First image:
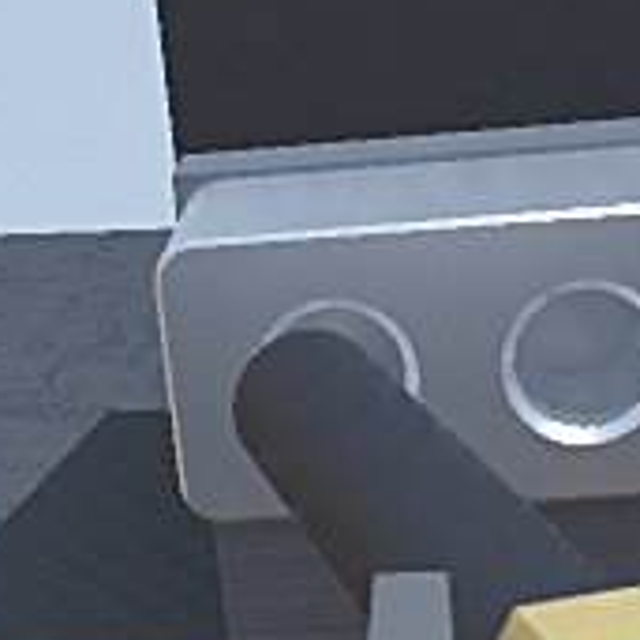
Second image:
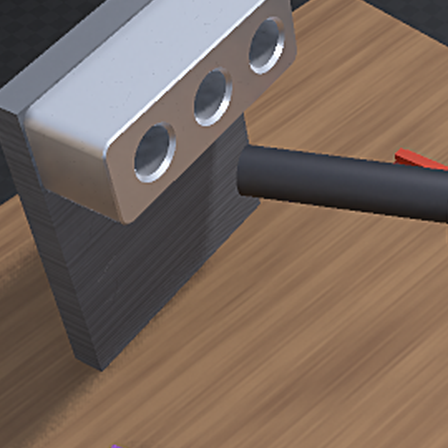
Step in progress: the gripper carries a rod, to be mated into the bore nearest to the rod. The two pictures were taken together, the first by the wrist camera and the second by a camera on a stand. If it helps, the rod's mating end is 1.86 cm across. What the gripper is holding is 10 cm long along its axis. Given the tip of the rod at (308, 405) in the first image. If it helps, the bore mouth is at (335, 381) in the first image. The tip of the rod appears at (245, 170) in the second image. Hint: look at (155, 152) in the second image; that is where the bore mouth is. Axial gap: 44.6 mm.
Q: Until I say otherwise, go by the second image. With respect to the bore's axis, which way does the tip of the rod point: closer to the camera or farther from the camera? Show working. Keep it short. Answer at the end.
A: If it were straight, the rod would be seen about 59° from end-on
It's seen about 71° from end-on
Its back end leans 71 - 59 = 12° farther from the camera, so its tip points closer to the camera
=> closer

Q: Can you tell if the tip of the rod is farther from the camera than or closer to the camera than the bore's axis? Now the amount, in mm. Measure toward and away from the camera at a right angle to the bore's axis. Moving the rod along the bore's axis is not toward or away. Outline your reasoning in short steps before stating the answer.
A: The second image: tip at (245, 170), bore at (155, 152)
The first image: tip at (308, 405), bore at (335, 381)
Let g be the gap along the axis, d the offset away from the second image's camera, and s the offset downward in the second image
s ≈ -6.7 mm
In the second image it looks 31.7 mm out along the axis: 0.83 g + 0.56 d = 31.7
In the first image it looks -2.8 mm across the axis (right is positive): 0.76 d - 0.65 s = -2.8
Solving: g = 44.5 mm, d = -9.4 mm
=> closer, 9.4 mm

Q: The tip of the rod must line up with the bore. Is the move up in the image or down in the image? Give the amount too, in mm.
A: down, 6.7 mm

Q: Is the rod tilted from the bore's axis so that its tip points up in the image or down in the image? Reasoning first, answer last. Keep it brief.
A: Tip at (245, 170)
50 mm back along its center line: (379, 187)
If it were straight, that would be at (361, 218)
The difference has a component of 35.2 px up in the image
At about 2.87 px/mm, that's 35.2 / 2.87 = 12.3 mm
Its back end leans asin(12.3 / 50) = 14° that way, so its tip points down in the image
=> down
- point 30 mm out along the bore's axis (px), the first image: (325, 454)
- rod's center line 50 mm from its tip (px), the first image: (441, 555)
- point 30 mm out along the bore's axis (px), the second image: (218, 179)
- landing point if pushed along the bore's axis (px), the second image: (149, 130)
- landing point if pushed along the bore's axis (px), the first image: (325, 302)

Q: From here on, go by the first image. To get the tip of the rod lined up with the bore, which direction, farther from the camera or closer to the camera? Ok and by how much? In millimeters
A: farther, 11.2 mm
